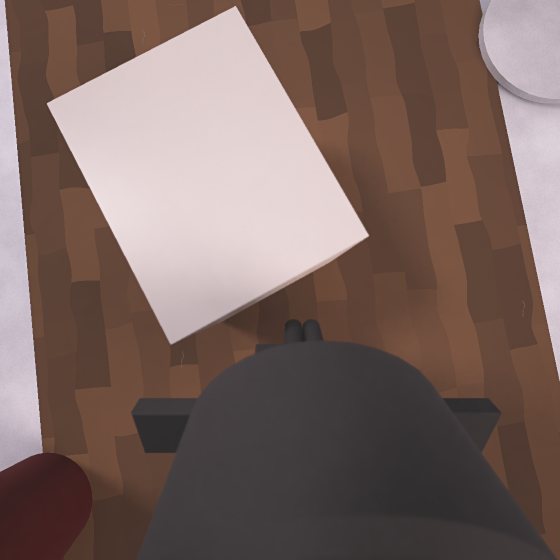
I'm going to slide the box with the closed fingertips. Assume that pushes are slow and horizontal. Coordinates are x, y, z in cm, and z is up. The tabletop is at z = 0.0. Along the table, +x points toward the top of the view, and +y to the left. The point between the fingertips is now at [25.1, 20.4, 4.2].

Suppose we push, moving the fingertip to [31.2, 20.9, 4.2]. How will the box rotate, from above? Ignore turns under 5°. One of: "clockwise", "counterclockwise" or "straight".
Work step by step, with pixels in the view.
The push goes from [301, 336] to [290, 214].
In the view, it goes mostly up.
The center of mass is at [226, 204]. Projected to the push's height, it's at [224, 200].
The push's line passes right of the center of mass.
Pushing up, right of the center of mass, turns it counterclockwise.
Answer: counterclockwise

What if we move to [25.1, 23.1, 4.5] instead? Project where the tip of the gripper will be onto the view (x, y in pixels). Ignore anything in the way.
[247, 337]

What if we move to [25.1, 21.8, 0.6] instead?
[275, 326]

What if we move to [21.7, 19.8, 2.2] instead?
[309, 390]

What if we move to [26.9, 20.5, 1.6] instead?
[296, 297]
